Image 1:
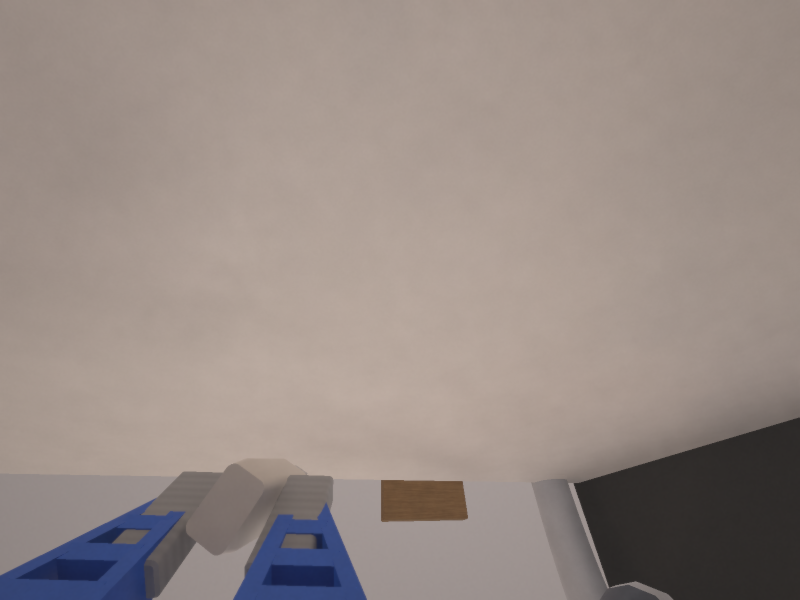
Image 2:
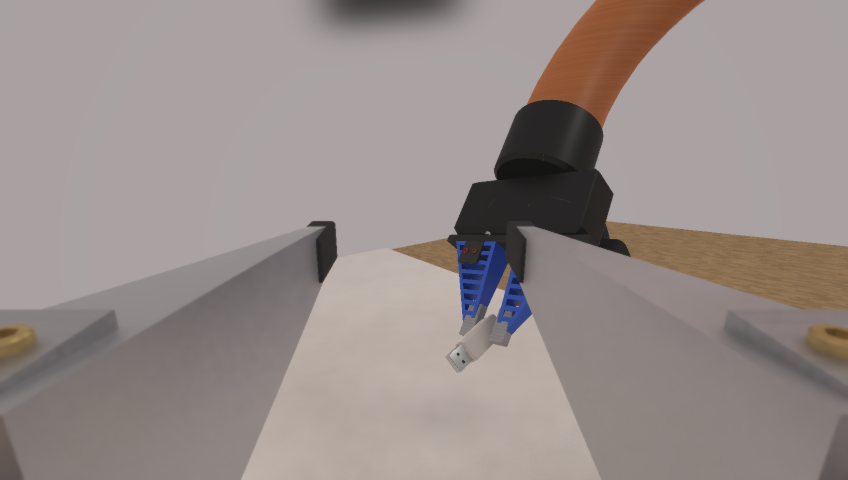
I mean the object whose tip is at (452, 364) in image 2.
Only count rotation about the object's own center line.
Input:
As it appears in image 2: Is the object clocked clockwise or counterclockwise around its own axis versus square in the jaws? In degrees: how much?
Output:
counterclockwise, 28°
